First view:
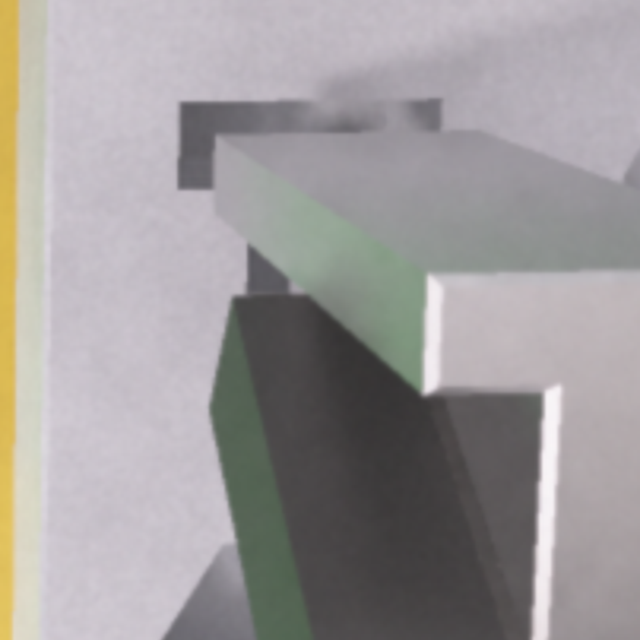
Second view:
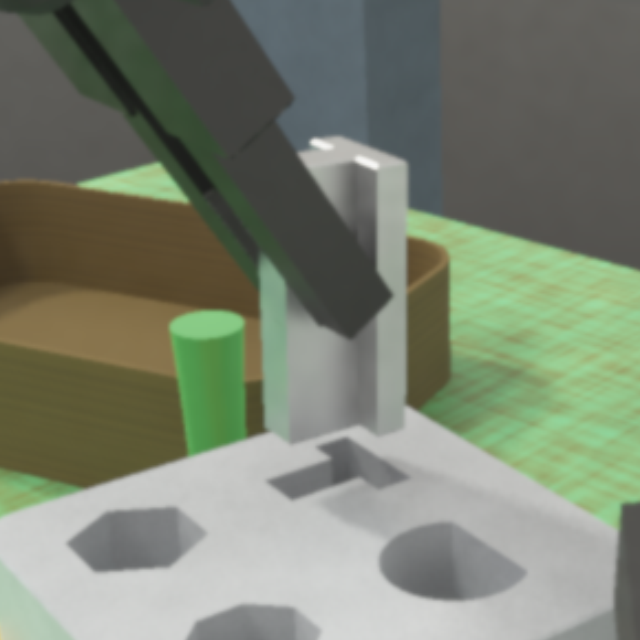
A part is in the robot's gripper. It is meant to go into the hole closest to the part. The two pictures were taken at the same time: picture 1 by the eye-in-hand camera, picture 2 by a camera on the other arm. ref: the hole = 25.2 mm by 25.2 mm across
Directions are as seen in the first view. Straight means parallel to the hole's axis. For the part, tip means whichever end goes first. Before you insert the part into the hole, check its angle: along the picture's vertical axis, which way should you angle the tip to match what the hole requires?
Up
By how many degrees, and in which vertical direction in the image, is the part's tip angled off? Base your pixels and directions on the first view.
2.1° down
